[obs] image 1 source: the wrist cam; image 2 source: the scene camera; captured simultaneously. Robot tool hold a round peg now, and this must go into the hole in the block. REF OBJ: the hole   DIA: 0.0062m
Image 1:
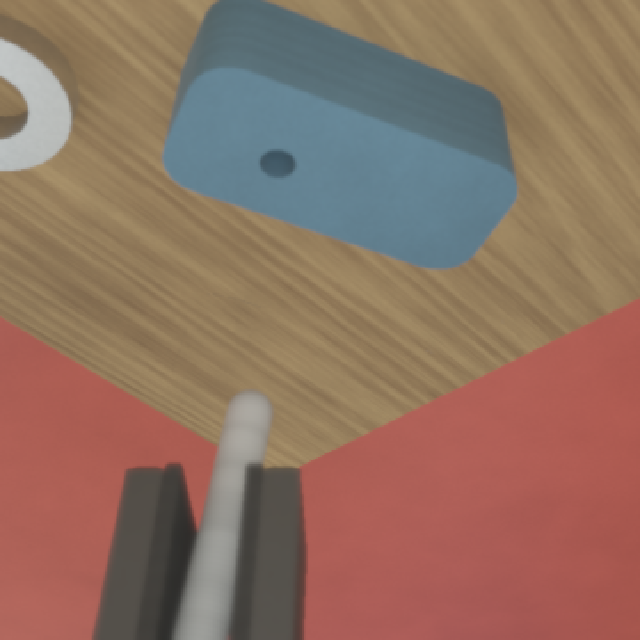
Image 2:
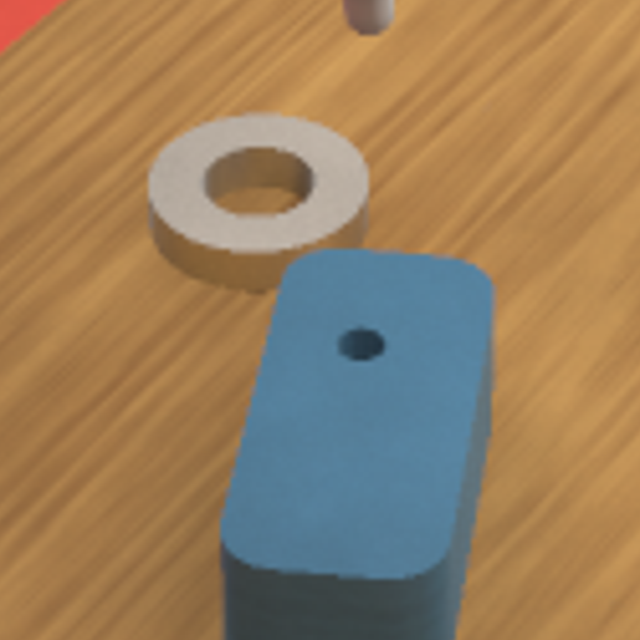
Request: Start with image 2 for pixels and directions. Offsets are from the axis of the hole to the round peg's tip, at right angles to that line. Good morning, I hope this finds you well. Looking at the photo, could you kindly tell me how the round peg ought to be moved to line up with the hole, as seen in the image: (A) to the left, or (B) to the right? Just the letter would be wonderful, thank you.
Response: A

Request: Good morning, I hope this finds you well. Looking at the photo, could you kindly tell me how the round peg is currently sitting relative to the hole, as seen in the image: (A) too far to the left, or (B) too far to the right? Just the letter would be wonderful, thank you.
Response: B

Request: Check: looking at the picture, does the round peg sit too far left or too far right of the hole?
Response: Too far right
